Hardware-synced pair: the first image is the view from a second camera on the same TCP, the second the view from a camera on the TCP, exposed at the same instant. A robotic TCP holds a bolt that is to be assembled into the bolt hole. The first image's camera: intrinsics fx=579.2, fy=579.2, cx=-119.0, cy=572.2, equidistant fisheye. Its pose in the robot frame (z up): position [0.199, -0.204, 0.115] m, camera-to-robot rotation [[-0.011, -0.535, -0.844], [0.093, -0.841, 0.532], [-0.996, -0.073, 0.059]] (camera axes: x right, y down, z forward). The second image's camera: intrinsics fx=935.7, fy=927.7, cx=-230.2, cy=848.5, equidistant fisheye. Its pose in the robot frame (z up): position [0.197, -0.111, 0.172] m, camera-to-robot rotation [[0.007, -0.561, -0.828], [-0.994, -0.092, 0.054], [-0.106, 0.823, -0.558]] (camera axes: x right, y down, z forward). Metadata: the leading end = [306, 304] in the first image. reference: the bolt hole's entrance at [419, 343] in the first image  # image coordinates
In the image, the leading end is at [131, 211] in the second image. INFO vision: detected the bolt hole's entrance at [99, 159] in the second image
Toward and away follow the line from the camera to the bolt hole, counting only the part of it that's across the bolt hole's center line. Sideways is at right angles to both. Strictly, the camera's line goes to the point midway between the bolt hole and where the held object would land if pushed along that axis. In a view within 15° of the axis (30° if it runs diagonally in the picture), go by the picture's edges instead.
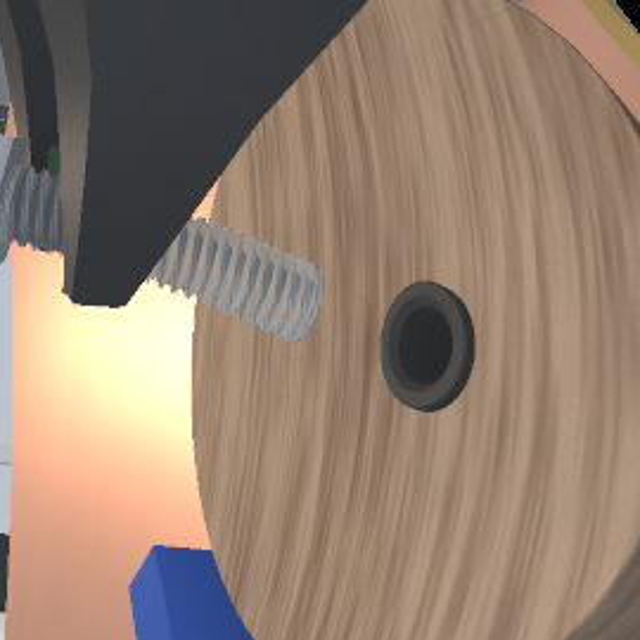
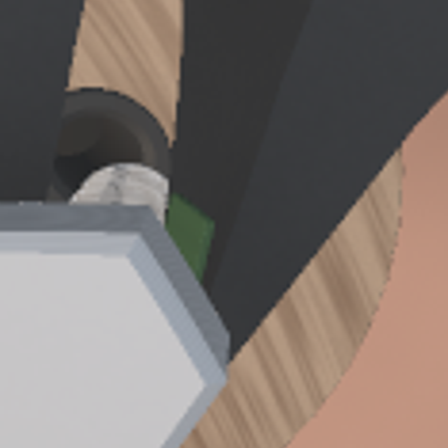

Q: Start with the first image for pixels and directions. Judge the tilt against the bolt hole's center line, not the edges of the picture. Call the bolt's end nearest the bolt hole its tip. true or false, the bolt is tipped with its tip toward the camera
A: true
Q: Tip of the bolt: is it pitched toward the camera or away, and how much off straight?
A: Toward, 15.8°
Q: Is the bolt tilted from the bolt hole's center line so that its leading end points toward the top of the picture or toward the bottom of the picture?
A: down
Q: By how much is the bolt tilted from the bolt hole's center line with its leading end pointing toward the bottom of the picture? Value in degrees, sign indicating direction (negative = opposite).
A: +7.7
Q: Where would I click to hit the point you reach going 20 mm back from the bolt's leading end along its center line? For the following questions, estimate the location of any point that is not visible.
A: [170, 248]
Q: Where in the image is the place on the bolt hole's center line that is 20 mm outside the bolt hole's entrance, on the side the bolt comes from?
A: [325, 307]
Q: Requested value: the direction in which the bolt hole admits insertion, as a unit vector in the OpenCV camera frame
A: [1.00, 0.07, -0.06]
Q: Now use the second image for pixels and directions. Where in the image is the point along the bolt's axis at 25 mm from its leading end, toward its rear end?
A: [107, 265]
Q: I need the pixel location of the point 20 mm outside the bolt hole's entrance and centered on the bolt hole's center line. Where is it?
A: [132, 198]
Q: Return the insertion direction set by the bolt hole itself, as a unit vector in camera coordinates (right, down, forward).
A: [0.11, -0.82, 0.56]
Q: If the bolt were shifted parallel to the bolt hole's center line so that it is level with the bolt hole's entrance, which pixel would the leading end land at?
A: [94, 164]
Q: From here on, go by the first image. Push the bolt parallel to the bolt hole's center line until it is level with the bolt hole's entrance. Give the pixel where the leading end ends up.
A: [415, 345]
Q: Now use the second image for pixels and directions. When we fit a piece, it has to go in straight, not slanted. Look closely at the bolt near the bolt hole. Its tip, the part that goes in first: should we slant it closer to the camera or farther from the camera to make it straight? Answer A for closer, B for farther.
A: A
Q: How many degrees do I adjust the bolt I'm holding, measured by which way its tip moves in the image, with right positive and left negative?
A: -11.2°
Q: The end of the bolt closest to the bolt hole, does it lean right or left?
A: It leans right.
